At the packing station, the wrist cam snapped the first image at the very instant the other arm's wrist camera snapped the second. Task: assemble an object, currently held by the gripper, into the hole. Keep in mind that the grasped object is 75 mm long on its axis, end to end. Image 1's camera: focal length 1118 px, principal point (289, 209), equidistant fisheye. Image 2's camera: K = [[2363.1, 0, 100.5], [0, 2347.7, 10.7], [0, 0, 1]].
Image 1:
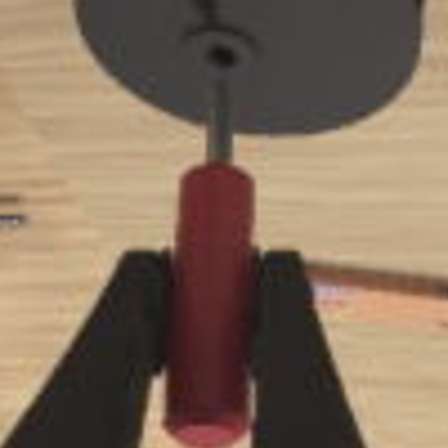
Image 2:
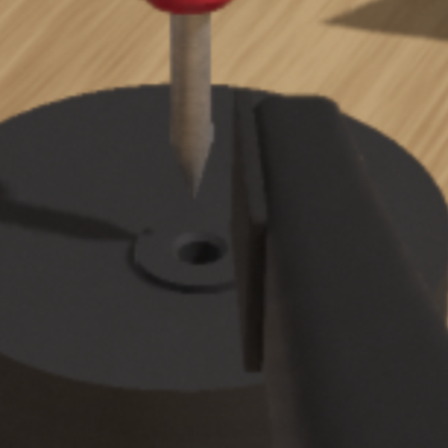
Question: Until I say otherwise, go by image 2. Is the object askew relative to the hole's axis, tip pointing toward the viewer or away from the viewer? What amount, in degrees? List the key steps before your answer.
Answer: Tip at (192, 196)
20 mm back along its center line: (190, 39)
If it were straight, that would be at (191, 51)
The difference has a component of 13.2 px away from the viewer
At about 4.3 px/mm, that's 13.2 / 4.3 = 3.1 mm
Its back end leans asin(3.1 / 20) = 9° that way, so its tip points toward the viewer
Final answer: Toward, 9°
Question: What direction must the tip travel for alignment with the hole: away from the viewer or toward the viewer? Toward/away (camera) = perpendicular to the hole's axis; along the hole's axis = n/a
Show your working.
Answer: Image 2: tip at (192, 196), hole at (199, 247)
Image 1: tip at (222, 75), hole at (220, 57)
Let g be the gap along the axis, d the offset away from image 2's camera, and s the offset to the right in image 2
s ≈ -0.8 mm
In image 2 it looks 6.2 mm out along the axis: 0.82 g + 0.57 d = 6.2
In image 1 it looks 3.3 mm out along the axis: 0.78 g - 0.44 d + 0.45 s = 3.3
Solving: g = 6.0 mm, d = 2.3 mm
Final answer: Toward
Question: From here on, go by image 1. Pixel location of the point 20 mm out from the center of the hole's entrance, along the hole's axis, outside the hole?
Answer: (203, 141)
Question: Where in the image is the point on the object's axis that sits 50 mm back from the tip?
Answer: (211, 300)
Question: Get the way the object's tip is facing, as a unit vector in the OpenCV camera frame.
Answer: [0.00, -0.79, 0.61]
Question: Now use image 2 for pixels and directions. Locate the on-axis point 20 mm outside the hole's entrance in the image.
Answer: (198, 105)
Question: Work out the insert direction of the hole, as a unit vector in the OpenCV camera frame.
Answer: [0.03, 0.87, 0.49]
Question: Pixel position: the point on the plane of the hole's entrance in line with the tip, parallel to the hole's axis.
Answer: (192, 237)
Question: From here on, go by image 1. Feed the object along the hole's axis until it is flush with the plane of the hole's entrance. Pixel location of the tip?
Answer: (227, 51)
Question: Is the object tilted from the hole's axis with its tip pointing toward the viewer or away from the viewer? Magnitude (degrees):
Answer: Away, 7°
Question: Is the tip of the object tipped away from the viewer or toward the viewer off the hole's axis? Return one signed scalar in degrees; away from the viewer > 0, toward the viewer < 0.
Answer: 7
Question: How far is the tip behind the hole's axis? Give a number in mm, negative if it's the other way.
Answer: -2.2
